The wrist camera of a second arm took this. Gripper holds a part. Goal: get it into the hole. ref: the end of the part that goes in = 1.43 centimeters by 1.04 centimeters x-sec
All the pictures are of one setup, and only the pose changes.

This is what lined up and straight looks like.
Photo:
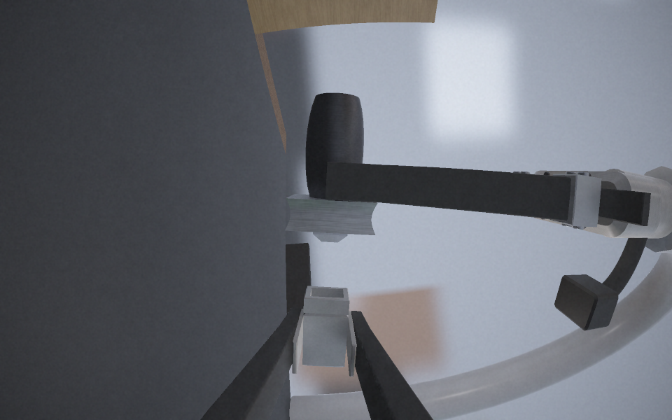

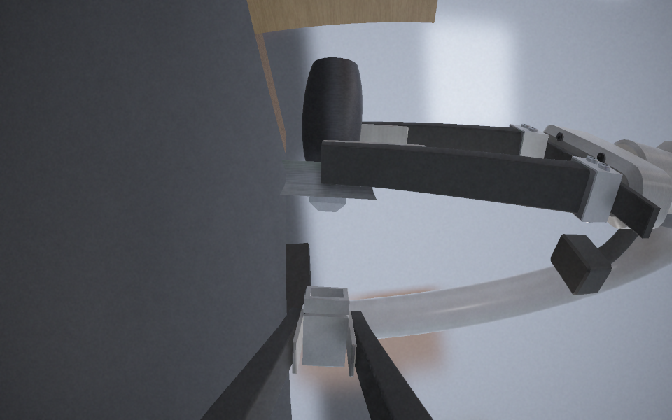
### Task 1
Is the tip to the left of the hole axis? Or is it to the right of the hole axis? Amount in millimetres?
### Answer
1.7 mm left
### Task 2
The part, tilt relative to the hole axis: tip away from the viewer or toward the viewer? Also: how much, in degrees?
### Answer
2° toward
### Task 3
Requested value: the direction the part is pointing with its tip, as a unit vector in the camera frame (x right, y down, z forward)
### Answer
[-0.05, 1.00, 0.07]
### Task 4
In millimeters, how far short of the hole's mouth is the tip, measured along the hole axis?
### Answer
37.2 mm

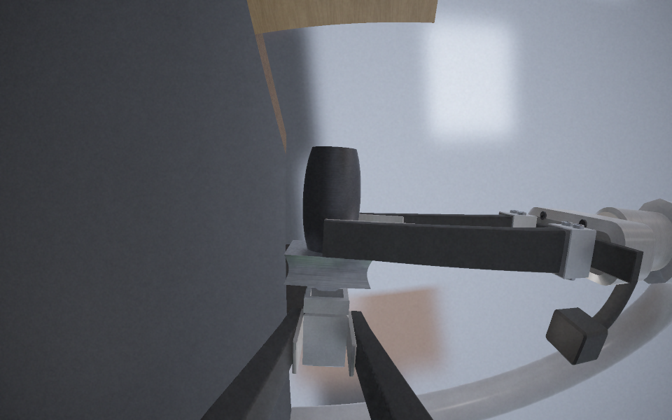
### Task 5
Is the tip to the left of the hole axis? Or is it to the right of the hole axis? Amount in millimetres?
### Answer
0.1 mm left
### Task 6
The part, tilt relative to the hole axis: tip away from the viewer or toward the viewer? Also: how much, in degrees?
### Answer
0°
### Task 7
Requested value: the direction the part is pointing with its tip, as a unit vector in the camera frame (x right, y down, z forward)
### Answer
[-0.05, 0.99, 0.11]
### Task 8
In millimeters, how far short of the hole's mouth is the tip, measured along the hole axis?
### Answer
1.8 mm

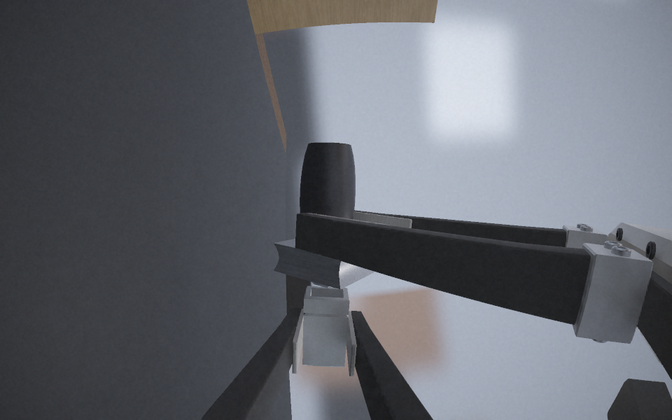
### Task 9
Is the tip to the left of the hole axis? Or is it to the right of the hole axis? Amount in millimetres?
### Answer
1.5 mm left
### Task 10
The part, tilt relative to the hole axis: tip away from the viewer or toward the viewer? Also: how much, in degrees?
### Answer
0°
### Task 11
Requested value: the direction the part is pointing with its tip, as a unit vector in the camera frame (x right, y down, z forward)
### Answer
[-0.04, 0.99, 0.10]
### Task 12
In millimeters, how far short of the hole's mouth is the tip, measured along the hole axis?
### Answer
3.4 mm

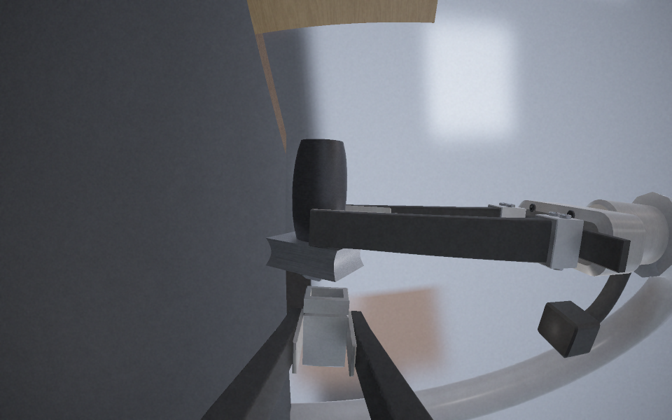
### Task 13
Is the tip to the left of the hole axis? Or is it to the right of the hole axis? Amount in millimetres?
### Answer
5.5 mm left
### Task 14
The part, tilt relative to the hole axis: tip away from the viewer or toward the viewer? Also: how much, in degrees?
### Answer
0°
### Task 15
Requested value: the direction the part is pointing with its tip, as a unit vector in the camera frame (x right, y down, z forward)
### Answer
[-0.05, 0.99, 0.11]
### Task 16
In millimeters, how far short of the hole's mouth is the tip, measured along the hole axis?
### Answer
5.0 mm

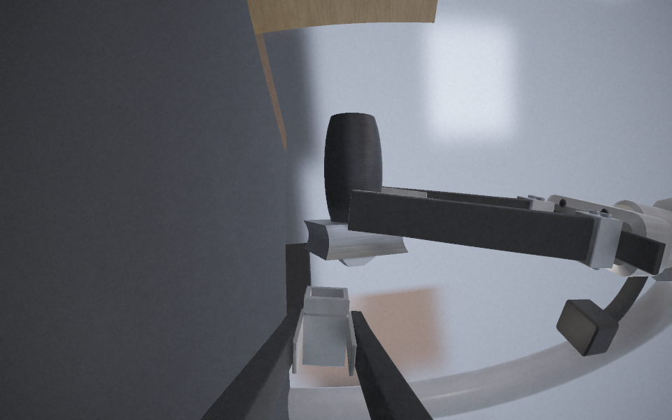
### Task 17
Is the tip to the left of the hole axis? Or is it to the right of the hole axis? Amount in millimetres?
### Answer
10.9 mm right
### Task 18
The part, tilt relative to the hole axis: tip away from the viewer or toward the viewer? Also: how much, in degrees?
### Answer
4° toward
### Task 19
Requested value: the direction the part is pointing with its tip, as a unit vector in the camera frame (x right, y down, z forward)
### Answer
[0.01, 1.00, 0.04]
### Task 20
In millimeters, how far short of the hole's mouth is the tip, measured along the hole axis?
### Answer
15.2 mm

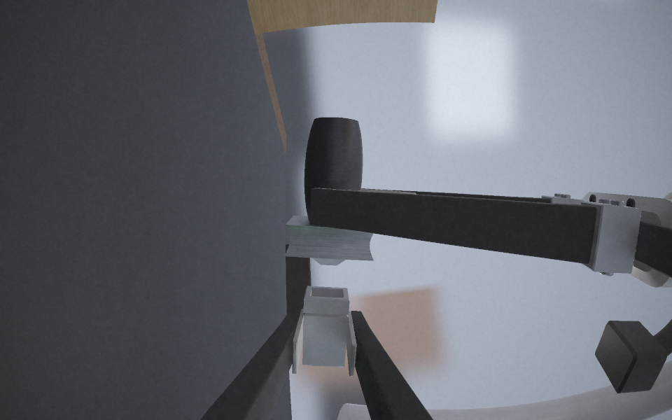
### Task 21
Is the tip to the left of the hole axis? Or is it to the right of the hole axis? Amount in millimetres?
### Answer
0.1 mm right
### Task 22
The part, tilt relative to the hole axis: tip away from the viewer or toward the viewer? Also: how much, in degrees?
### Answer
0°
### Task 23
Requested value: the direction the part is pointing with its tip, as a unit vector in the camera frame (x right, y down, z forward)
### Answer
[-0.05, 0.99, 0.11]
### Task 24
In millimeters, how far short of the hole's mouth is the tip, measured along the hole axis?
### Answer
13.6 mm

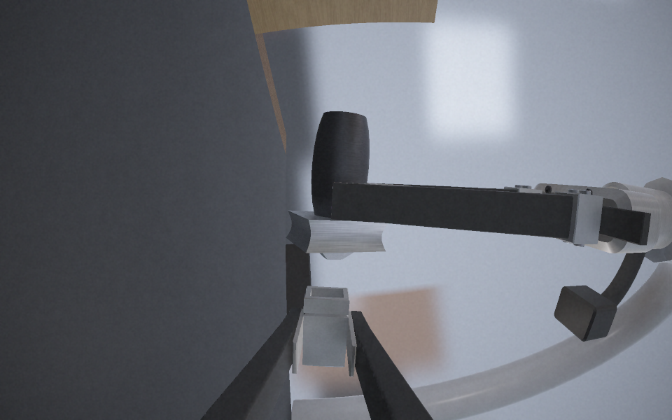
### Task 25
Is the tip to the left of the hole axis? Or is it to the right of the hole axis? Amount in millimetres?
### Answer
1.7 mm right
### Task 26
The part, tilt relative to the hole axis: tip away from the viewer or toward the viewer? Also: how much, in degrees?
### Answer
1° toward
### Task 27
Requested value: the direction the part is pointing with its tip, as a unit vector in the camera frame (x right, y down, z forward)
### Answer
[-0.09, 0.99, 0.09]
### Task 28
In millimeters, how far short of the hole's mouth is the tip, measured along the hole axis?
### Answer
16.1 mm
